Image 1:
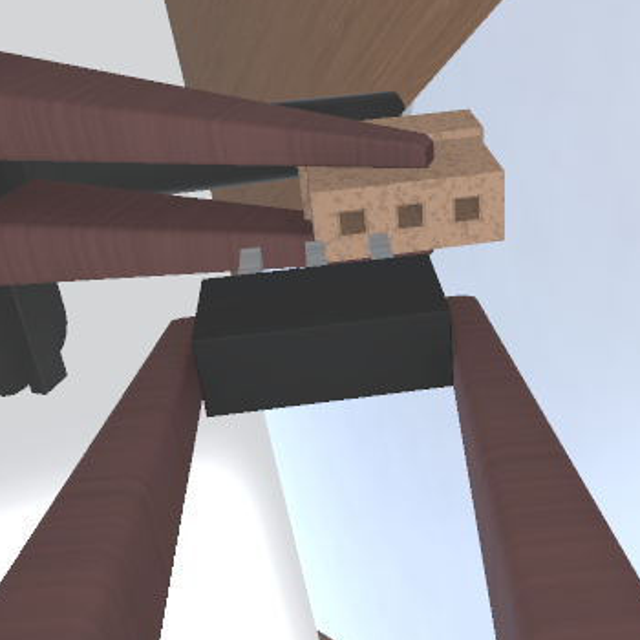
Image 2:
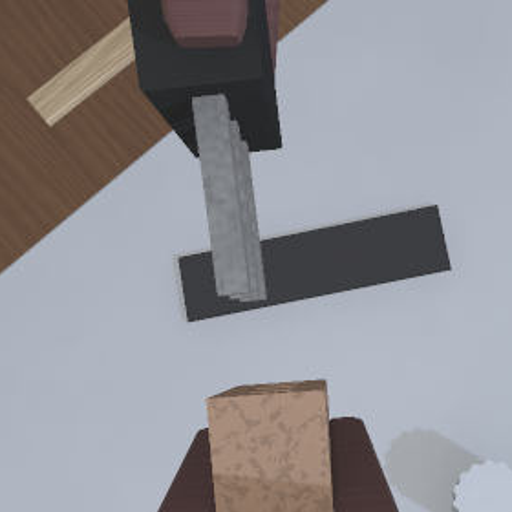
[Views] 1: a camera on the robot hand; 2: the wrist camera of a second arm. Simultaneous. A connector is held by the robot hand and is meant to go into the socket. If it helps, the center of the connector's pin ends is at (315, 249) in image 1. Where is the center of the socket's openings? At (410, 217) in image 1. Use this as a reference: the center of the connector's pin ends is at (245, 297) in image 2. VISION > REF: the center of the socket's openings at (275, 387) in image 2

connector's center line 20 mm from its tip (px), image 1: (320, 296)
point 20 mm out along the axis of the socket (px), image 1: (429, 260)
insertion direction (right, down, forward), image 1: [-0.16, -0.49, 0.86]
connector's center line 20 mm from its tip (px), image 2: (225, 138)
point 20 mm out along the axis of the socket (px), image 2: (264, 256)
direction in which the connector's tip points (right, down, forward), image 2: [0.11, 0.98, 0.13]
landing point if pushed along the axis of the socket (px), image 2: (253, 395)
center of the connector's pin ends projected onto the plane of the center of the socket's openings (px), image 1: (310, 223)
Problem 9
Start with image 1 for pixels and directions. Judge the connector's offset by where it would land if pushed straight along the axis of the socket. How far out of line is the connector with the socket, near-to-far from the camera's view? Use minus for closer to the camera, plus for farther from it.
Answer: -5.2 mm
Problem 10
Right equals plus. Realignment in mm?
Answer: 19.9 mm
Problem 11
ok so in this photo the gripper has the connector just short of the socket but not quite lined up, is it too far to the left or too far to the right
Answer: too far to the left
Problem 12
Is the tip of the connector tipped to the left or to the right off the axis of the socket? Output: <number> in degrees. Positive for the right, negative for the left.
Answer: 1
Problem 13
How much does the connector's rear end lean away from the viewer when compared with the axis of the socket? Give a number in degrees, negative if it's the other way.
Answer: -3
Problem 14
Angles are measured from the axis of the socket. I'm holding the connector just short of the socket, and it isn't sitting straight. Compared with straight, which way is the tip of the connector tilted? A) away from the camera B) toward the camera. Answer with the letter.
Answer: A
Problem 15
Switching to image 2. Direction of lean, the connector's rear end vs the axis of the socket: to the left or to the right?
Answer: left
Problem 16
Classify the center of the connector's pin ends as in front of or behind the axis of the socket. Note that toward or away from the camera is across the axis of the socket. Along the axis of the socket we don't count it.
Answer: in front
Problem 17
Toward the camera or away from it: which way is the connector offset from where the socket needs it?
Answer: Toward
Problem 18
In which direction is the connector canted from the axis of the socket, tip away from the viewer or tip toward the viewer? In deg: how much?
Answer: 1° away
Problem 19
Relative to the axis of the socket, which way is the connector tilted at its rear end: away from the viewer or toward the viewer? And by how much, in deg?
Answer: 1° toward
